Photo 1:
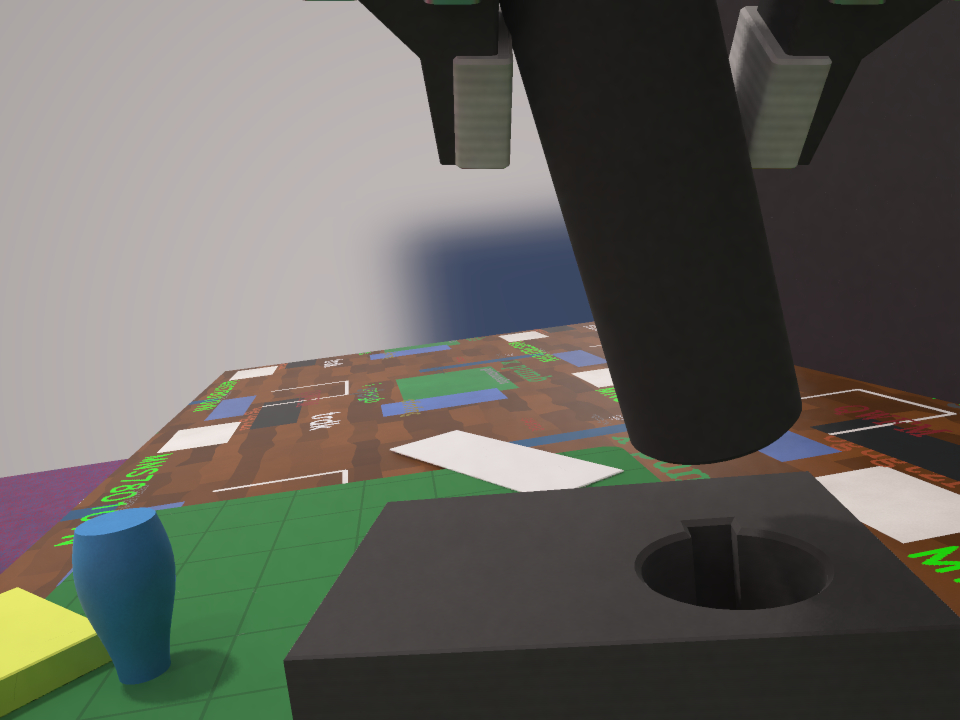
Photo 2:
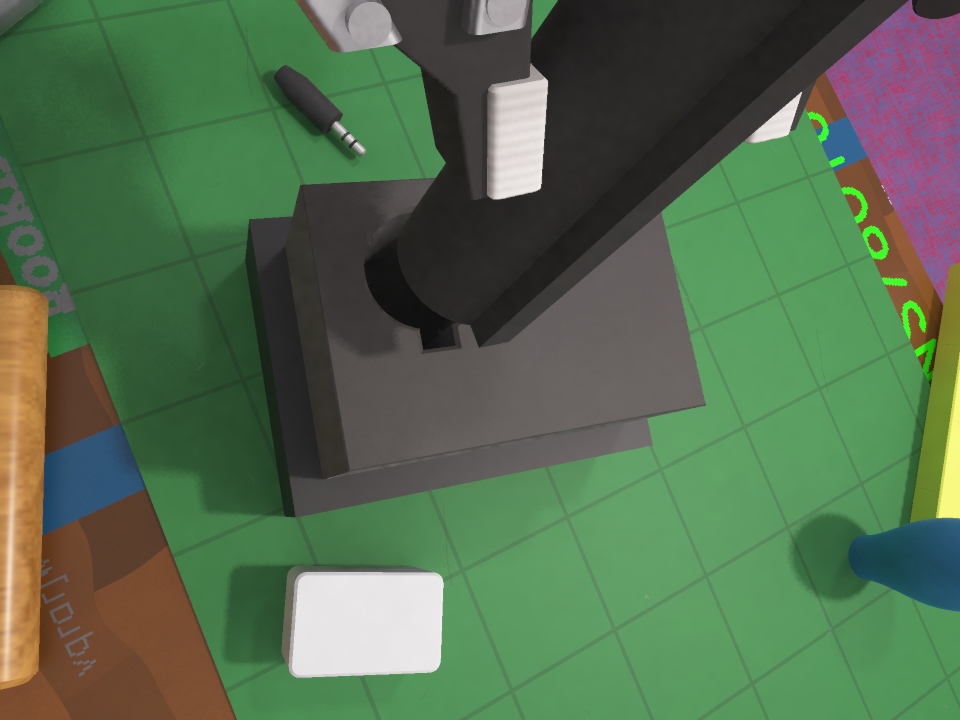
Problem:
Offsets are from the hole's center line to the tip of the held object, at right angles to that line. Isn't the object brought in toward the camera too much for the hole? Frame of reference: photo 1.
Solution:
No
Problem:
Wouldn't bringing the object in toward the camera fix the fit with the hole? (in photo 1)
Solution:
Yes
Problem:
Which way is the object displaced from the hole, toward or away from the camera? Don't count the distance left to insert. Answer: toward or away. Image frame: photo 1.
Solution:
away
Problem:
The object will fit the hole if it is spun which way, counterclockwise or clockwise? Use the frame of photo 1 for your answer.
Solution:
clockwise
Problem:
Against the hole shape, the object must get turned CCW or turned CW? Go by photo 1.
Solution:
CW
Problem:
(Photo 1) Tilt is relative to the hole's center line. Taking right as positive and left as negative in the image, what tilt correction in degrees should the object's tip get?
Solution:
-9°
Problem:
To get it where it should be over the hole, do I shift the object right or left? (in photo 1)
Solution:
right
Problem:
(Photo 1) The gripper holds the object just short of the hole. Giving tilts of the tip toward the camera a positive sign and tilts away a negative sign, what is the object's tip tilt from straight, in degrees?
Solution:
-13°
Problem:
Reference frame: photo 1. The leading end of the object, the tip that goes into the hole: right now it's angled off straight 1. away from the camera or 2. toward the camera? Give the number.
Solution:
1
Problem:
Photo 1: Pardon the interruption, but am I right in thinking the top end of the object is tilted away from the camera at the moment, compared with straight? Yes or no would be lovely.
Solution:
No
